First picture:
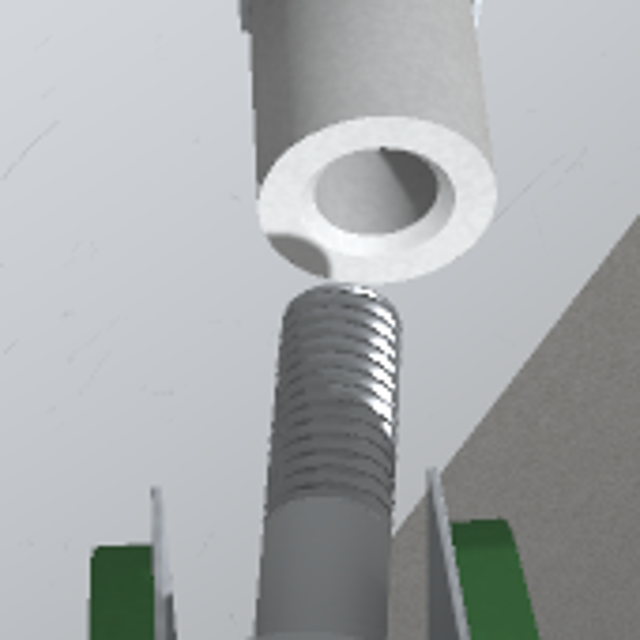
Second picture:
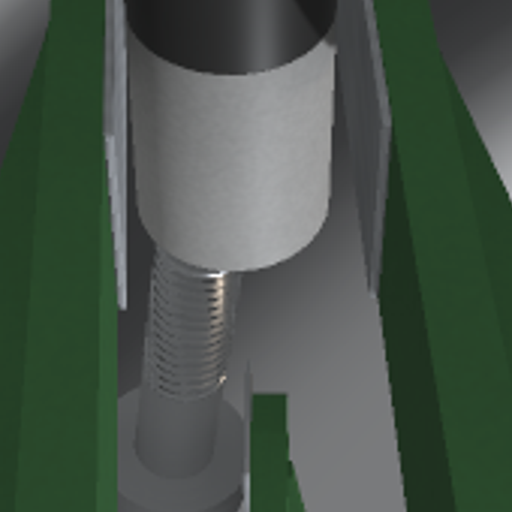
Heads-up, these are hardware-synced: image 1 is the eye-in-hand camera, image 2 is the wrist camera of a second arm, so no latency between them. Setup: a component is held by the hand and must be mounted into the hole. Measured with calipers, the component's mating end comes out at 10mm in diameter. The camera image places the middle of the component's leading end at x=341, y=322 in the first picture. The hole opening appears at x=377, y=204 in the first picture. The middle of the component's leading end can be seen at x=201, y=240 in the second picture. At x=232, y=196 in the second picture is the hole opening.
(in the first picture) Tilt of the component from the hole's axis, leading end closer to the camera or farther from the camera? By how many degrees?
2° farther
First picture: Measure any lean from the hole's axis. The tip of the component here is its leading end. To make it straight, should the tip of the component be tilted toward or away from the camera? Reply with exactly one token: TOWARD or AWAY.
TOWARD
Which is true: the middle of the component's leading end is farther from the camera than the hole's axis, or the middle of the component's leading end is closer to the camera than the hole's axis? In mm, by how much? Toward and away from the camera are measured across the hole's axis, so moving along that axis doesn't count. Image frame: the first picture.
2.5 mm farther
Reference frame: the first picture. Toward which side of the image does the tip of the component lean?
Right
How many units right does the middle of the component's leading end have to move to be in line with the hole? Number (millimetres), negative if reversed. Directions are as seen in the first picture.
+3.7
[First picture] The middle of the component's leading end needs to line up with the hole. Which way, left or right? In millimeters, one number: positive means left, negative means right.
-3.7
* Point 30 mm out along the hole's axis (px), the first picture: x=404, y=499
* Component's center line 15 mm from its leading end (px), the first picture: x=331, y=467
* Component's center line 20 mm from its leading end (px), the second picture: x=185, y=357
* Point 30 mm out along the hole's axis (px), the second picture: x=235, y=373
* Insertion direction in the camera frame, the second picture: [-0.01, -0.76, -0.65]
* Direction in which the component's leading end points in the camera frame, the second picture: [0.10, -0.77, -0.62]
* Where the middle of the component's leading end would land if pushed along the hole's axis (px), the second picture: x=199, y=176
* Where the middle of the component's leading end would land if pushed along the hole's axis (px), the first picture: x=334, y=229
